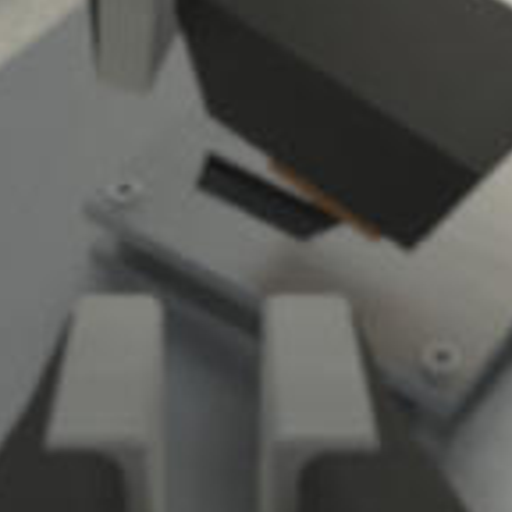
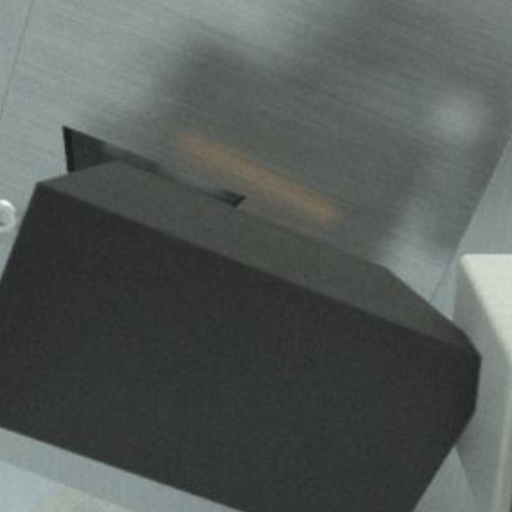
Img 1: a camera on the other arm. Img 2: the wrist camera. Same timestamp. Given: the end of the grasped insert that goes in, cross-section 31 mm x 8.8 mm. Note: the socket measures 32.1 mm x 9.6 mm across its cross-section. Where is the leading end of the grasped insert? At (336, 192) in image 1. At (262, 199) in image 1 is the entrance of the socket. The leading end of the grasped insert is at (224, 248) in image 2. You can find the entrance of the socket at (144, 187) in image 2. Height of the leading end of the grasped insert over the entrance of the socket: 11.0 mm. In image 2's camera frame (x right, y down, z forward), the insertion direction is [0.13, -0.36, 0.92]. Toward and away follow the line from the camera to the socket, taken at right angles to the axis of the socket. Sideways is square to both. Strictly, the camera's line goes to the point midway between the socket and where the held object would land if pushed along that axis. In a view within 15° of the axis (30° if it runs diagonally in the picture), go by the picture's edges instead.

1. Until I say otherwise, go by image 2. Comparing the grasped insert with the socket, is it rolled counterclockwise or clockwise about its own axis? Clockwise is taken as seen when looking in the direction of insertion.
clockwise
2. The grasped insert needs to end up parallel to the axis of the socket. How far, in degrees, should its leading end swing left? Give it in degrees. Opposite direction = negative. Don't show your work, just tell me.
-8
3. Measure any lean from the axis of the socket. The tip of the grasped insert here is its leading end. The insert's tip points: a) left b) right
a
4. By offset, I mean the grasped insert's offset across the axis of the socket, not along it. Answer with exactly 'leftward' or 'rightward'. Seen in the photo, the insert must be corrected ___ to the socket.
leftward
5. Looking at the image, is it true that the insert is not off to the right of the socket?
No
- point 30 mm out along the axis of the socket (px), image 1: (263, 69)
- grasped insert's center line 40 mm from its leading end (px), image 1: (379, 16)
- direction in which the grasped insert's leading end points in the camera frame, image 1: [-0.08, 0.59, 0.81]
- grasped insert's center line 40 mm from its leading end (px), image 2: (224, 385)
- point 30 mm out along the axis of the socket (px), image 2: (100, 252)
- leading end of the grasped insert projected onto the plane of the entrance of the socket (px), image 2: (232, 224)
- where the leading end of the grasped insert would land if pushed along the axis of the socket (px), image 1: (333, 237)
